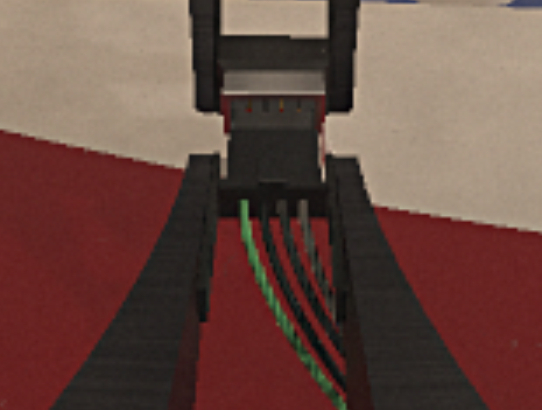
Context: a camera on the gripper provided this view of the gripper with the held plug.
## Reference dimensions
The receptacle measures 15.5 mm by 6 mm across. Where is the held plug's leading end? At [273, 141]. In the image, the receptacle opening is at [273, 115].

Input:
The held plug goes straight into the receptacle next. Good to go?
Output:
Yes. It's lined up and straight, so guide it straight in.
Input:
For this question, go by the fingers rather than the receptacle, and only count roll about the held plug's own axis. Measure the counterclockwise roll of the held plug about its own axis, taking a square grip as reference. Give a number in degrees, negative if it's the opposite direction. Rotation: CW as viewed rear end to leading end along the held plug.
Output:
0
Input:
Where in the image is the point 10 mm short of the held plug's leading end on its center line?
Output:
[273, 173]
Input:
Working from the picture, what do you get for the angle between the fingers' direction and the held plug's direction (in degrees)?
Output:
0
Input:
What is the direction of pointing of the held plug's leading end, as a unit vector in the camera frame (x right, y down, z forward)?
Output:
[0.03, -0.39, 0.92]
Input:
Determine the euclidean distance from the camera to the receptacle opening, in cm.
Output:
15.3 cm
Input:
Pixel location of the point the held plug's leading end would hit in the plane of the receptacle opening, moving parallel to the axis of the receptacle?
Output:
[273, 115]
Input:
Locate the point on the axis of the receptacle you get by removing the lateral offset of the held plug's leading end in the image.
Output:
[273, 141]
